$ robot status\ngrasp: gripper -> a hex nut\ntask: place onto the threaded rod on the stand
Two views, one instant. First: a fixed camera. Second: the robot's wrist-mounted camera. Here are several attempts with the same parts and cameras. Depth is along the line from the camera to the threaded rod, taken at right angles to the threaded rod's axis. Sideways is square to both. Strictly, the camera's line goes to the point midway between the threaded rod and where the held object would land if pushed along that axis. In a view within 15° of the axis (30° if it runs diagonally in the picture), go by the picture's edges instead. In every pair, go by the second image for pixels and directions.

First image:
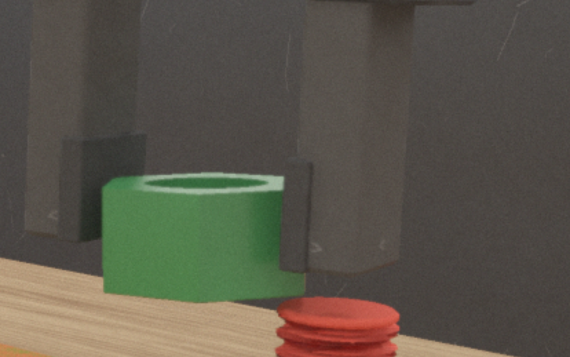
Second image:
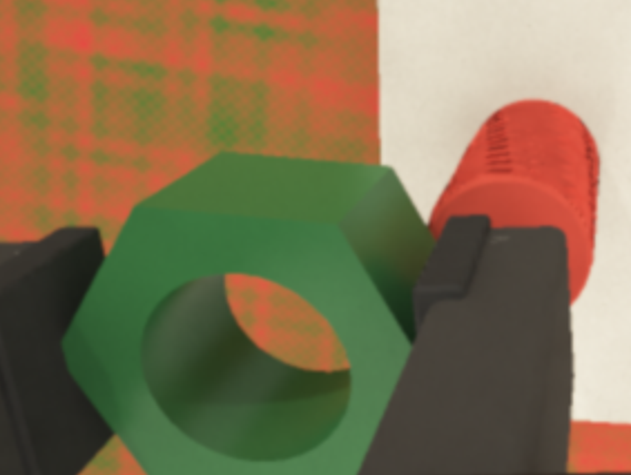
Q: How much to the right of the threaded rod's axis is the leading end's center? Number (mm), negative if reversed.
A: -21
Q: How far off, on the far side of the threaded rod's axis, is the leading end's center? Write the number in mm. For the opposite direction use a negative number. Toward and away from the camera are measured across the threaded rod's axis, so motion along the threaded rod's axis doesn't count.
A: 17
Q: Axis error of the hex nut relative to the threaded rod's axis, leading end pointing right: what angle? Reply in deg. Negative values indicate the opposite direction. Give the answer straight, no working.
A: 3
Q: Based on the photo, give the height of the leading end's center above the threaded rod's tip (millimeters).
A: 1 mm

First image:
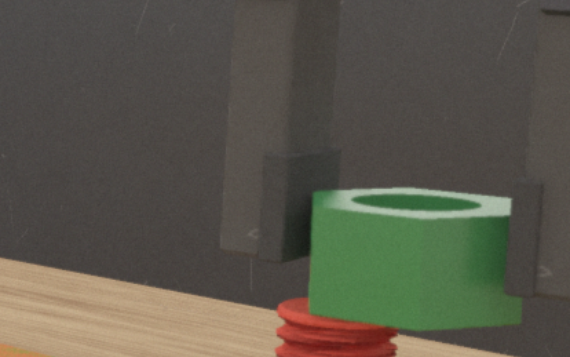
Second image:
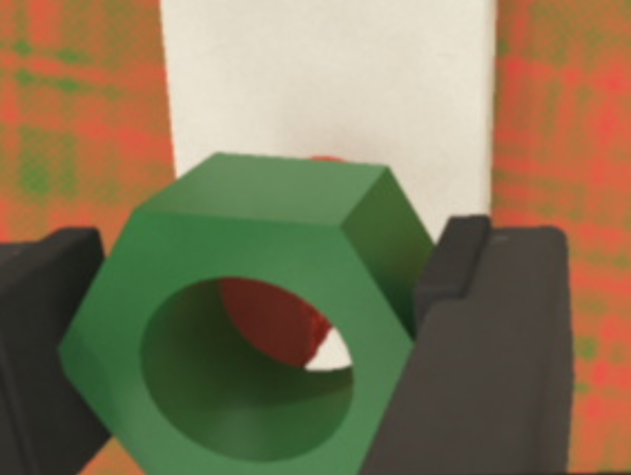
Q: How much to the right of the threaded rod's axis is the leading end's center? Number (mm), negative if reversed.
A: 5
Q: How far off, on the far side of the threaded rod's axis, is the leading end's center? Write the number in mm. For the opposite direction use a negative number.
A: -13
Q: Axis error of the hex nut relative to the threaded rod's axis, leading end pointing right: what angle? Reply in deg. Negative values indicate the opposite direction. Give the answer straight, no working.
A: 0
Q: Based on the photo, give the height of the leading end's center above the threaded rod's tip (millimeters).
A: 1 mm

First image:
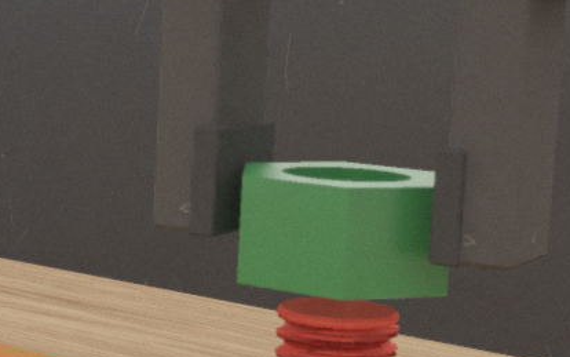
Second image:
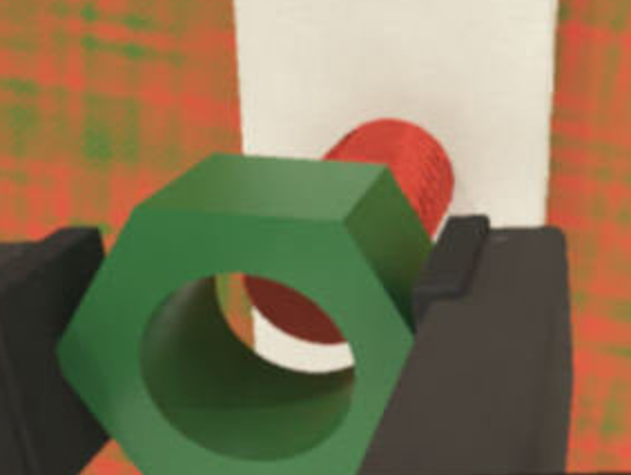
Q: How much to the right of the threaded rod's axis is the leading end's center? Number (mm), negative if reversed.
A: 0
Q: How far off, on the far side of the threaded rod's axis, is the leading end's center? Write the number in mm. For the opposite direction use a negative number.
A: 0
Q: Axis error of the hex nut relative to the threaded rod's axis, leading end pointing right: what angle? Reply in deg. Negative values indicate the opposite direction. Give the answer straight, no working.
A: 0
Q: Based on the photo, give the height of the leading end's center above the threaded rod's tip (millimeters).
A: 5 mm

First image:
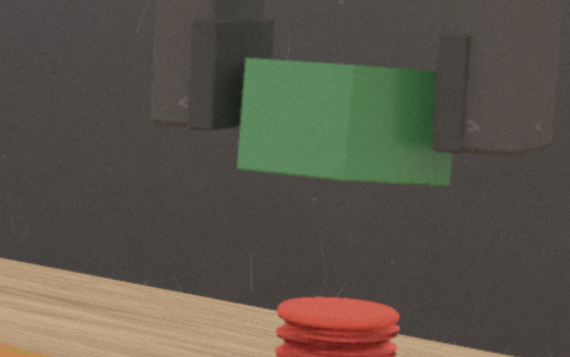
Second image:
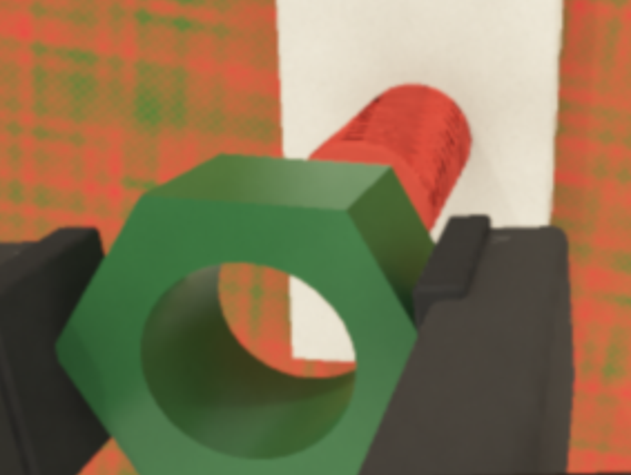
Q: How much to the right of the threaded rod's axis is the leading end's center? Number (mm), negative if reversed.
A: 0
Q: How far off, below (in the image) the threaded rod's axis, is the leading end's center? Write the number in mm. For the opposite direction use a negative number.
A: 3
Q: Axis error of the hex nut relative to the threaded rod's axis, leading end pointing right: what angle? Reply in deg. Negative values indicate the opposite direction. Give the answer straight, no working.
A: 0
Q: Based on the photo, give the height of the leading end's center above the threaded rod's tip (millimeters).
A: 26 mm
